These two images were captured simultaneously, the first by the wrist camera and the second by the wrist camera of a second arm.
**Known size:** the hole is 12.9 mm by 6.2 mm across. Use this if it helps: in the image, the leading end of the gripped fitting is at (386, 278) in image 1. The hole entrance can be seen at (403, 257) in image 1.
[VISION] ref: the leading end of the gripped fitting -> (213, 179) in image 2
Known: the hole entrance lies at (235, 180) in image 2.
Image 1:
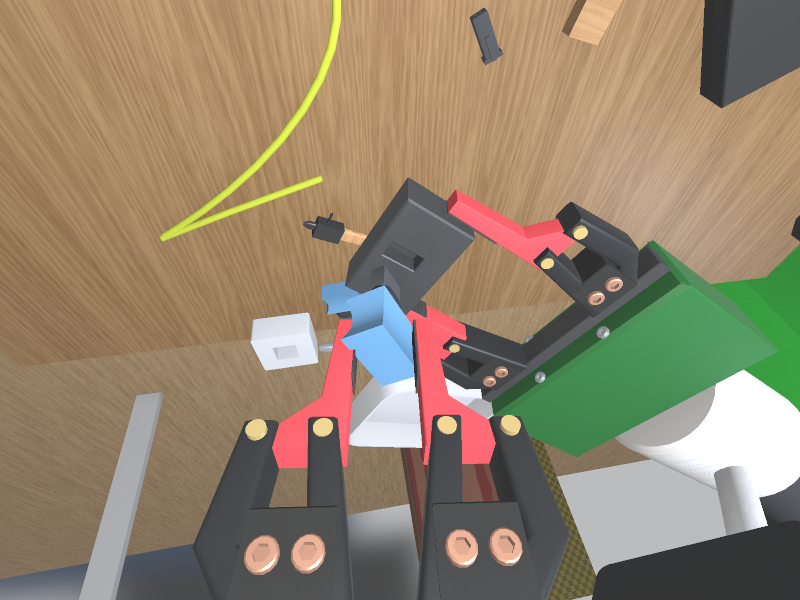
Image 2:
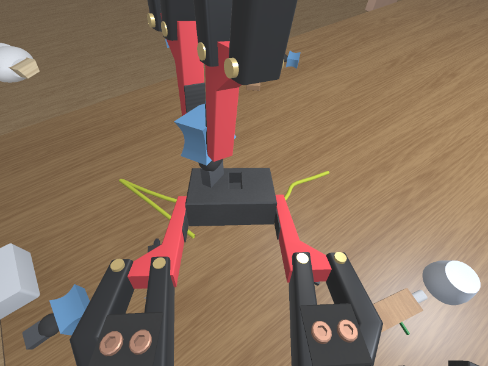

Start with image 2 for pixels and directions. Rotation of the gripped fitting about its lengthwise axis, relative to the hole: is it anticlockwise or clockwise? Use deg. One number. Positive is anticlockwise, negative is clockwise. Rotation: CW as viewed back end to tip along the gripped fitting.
-31

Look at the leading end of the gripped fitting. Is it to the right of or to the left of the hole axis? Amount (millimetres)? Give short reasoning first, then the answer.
Tip at (213, 179), hole at (235, 180)
Gap along the axis ≈ 0.3 mm
Pushed straight in, it lands at (213, 179)
Its miss has a component of 21.7 px to the left
Scale that way ≈ 1.97 px/mm
Offset = 21.7 / 1.97 = 11.0 mm
So: 11.0 mm left

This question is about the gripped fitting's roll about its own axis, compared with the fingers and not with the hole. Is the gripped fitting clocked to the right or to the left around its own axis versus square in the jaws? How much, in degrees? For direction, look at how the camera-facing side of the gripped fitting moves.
28° right

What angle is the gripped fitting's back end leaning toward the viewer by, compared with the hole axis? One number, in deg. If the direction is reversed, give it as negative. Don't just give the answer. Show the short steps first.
If it were straight, the gripped fitting would be seen about 50° from end-on
It's seen about 48° from end-on
Its back end leans 50 - 48 = 2° toward the viewer, so its tip points away from the viewer
So: +2
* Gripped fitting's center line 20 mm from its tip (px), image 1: (384, 317)
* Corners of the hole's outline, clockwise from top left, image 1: (392, 242), (423, 259), (413, 271), (382, 254)
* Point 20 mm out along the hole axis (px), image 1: (402, 294)
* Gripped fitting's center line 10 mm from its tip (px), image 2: (211, 164)
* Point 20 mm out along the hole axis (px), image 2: (235, 146)
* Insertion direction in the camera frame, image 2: [-0.04, 0.76, 0.65]
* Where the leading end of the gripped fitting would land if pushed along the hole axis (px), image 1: (386, 277)
